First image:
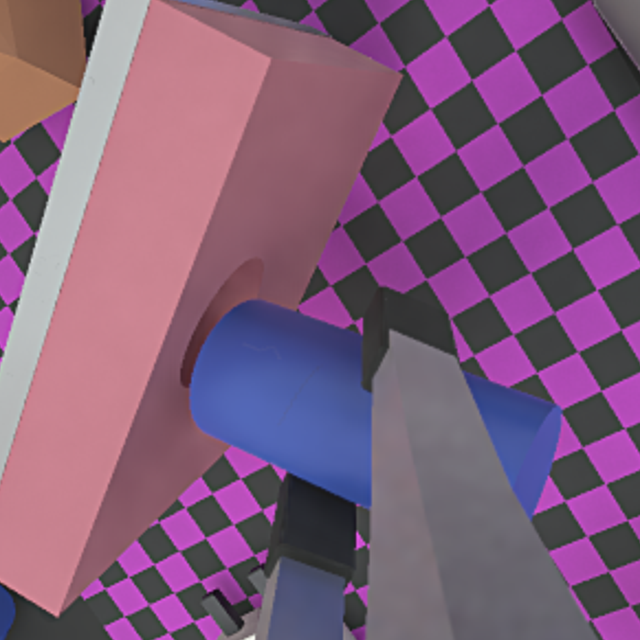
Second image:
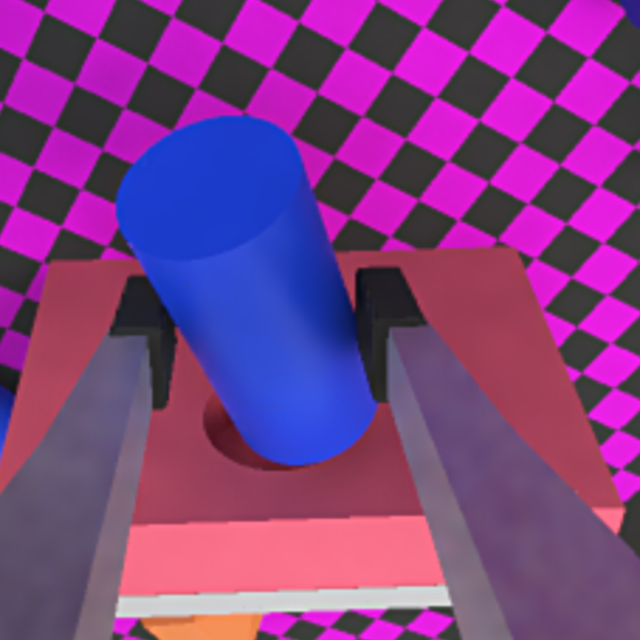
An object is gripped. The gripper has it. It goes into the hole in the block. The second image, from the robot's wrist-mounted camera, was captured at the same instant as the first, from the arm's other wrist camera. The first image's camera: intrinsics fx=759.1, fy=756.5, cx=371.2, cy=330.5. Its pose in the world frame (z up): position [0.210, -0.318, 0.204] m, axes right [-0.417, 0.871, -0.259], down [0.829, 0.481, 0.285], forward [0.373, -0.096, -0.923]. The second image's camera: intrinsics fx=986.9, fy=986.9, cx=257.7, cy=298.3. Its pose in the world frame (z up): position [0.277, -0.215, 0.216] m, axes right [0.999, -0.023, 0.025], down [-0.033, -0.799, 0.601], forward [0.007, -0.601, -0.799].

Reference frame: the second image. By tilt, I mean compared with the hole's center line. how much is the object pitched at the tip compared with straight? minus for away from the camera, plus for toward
-15°

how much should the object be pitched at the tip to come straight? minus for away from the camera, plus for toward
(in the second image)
+15°

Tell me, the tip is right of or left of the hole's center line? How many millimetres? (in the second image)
5.9 mm right

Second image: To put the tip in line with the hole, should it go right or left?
left

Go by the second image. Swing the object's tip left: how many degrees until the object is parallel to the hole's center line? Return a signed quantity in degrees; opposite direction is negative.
14

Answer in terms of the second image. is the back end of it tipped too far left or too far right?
left

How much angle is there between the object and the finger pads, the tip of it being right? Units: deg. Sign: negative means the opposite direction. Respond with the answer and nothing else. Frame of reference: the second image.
15
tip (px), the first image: (239, 367)
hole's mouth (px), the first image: (223, 322)
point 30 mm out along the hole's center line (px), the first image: (345, 391)
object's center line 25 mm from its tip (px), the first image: (339, 408)
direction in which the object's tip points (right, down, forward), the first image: [-0.86, -0.30, 0.41]
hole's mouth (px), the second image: (277, 415)
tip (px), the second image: (305, 398)
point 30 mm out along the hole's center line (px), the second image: (275, 304)
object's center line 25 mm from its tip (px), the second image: (273, 329)
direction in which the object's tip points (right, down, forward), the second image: [0.27, 0.59, 0.76]
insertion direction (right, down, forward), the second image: [0.02, 0.80, 0.60]
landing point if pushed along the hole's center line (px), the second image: (305, 426)
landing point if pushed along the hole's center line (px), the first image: (207, 349)
